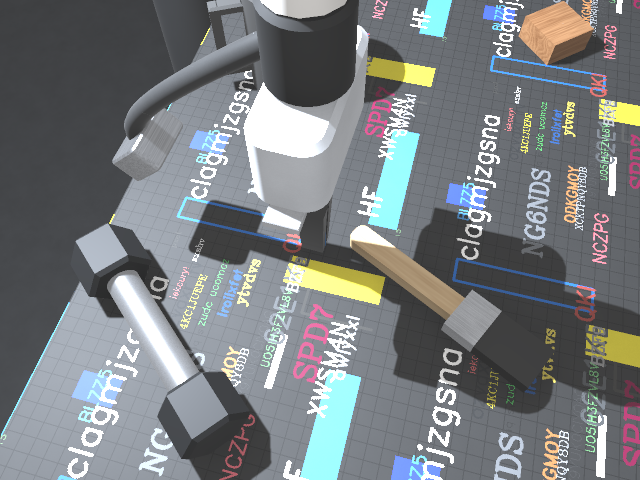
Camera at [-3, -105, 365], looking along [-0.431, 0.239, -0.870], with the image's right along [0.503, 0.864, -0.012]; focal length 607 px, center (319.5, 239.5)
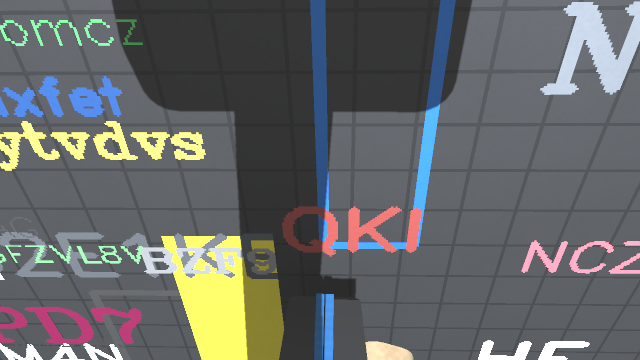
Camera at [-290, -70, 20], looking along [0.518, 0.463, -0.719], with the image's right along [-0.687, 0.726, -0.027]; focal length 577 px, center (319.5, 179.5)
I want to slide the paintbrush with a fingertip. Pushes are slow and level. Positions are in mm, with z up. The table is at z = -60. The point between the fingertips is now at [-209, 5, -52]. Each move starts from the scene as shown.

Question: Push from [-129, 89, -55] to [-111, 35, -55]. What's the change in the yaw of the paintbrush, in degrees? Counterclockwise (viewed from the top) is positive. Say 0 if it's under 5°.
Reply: 31

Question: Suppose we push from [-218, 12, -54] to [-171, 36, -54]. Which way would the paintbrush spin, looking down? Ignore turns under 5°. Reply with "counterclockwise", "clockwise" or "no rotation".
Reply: no rotation

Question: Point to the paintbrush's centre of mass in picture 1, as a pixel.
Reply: [454, 308]

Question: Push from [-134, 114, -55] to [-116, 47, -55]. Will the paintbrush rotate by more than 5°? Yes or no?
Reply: Yes

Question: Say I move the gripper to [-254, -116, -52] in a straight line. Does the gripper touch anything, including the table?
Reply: Yes

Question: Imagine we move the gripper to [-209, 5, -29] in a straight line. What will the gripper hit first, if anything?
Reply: Nothing

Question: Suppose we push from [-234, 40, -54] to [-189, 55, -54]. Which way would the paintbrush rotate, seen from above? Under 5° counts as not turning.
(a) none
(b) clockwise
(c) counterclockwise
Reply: a
